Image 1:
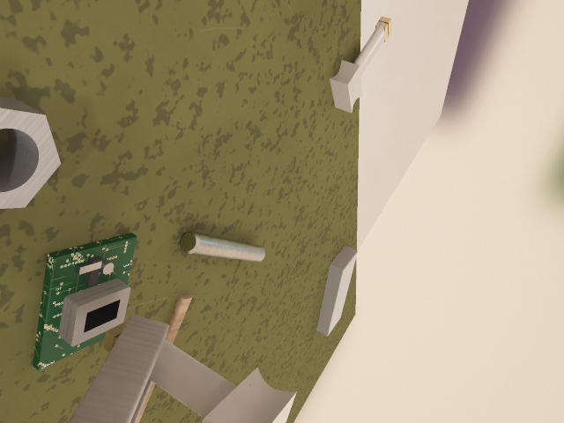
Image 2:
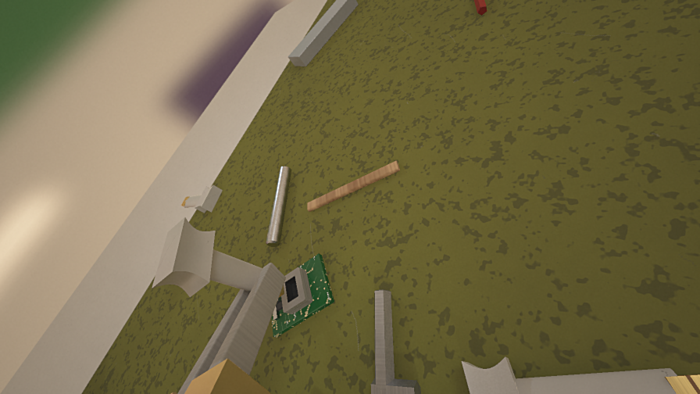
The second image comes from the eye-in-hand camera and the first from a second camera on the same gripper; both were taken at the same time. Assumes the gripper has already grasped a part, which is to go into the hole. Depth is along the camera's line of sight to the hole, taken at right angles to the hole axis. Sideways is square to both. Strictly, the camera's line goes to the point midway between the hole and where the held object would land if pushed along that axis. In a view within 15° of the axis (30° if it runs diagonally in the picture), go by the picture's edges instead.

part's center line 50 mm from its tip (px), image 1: (228, 406)
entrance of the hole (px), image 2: (291, 289)
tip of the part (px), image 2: (279, 287)
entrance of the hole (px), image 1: (102, 315)

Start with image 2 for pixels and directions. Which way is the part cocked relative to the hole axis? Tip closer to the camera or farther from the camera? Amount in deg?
closer, 2°

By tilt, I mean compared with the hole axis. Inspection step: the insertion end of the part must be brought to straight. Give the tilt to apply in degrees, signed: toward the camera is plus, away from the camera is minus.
-2°
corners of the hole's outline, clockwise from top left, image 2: (284, 282), (294, 275), (298, 296), (287, 303)
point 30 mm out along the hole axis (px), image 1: (158, 358)
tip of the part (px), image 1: (118, 331)
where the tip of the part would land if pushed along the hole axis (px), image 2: (291, 291)

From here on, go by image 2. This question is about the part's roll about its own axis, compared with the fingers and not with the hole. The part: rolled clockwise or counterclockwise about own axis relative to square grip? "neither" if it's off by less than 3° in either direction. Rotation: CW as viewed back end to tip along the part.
neither

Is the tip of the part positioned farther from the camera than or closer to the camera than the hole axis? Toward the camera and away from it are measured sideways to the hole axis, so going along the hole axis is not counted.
closer

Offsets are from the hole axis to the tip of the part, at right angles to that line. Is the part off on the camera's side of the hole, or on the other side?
the camera's side

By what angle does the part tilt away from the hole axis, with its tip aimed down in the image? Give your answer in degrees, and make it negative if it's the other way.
0

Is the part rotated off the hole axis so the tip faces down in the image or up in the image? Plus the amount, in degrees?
0°
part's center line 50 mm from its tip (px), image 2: (203, 261)
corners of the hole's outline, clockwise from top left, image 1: (87, 312), (120, 299), (116, 318), (83, 333)
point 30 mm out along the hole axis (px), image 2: (255, 276)
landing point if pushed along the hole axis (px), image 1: (99, 316)

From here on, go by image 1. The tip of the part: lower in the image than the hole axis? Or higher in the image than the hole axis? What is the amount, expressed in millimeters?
lower, 1.0 mm

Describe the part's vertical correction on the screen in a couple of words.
Move it up
